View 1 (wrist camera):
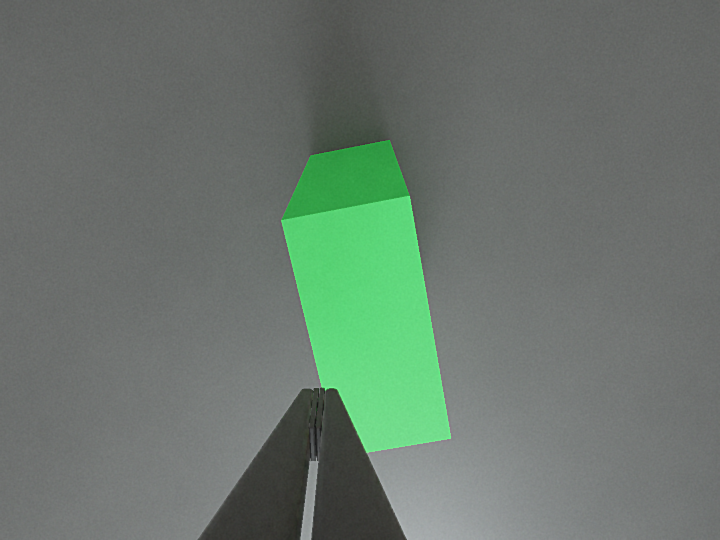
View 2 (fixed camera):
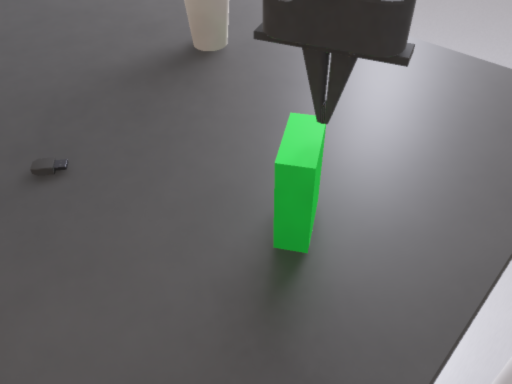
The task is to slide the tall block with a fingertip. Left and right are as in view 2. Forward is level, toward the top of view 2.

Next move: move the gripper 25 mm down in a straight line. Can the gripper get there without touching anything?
No
